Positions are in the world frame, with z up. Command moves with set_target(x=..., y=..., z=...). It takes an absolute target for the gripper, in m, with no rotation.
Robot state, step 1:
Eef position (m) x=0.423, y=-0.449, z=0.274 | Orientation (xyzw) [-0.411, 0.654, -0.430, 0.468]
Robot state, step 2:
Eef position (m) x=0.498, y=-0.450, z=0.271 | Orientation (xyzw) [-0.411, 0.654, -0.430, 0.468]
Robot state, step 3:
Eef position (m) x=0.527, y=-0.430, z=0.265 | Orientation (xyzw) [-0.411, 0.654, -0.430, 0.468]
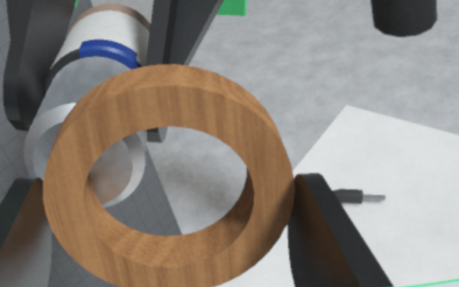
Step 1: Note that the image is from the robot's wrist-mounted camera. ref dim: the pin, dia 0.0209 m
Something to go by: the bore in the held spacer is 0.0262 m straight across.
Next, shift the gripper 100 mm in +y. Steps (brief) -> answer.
Now at x=0.527, y=-0.430, z=0.265
Move by x=0.000, y=0.100, z=0.000
x: 0.527 + 0.000 = 0.527
y: -0.430 + 0.100 = -0.330
z: 0.265 + 0.000 = 0.265
Answer: set_target(x=0.527, y=-0.330, z=0.265)
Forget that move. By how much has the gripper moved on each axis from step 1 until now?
x=0.104, y=0.019, z=-0.009
